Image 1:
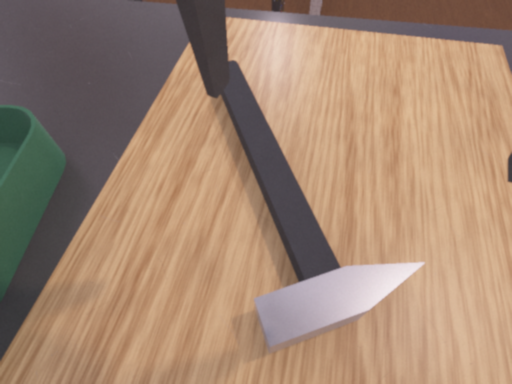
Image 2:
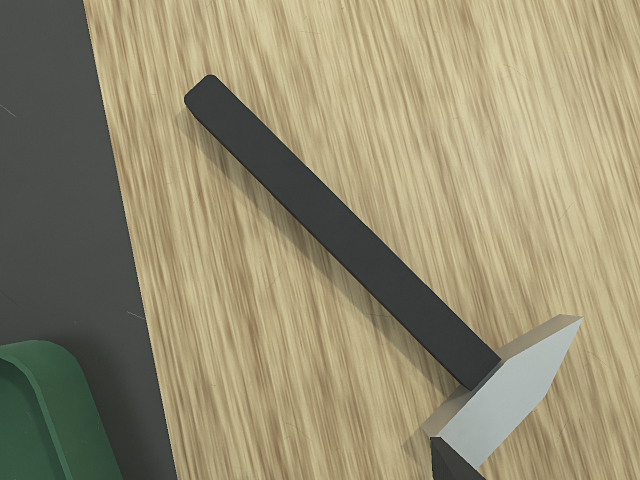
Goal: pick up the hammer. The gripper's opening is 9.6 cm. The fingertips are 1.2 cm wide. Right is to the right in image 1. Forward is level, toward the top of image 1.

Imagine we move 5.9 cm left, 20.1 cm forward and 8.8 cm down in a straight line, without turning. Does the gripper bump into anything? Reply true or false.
false
